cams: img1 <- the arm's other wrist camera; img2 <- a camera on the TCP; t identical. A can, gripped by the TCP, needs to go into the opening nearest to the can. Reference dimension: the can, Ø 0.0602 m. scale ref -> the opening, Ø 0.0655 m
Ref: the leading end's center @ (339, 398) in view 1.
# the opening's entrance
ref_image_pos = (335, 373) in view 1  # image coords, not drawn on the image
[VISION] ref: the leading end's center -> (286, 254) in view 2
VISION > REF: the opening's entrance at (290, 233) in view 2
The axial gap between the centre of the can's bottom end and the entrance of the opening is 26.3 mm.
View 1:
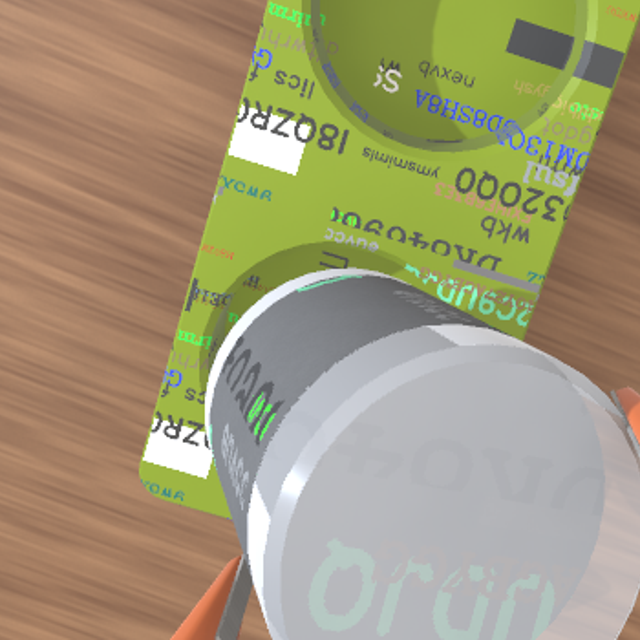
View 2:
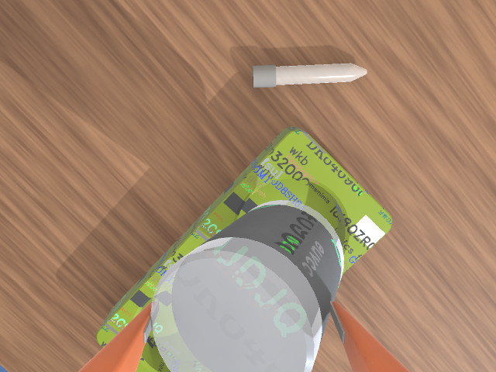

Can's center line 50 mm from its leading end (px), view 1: (406, 475)
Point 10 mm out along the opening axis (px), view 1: (331, 389)
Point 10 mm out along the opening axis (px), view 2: (292, 239)
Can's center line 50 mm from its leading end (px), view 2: (255, 295)
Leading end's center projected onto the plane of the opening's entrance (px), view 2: (281, 238)
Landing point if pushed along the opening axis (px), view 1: (349, 355)

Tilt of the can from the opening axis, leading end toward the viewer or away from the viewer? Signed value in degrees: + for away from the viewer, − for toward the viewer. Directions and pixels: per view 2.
8

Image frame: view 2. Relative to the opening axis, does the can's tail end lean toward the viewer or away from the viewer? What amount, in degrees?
Toward, 8°

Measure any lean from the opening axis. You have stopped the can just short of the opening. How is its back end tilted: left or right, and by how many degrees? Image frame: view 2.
Left, 19°

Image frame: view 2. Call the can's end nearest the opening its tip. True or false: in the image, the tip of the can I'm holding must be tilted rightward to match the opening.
False

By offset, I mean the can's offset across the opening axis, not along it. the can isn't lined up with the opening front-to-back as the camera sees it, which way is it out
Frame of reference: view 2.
back, away from the camera

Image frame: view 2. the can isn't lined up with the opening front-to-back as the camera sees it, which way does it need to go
forward, toward the camera

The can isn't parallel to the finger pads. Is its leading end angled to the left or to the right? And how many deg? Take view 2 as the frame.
Right, 20°
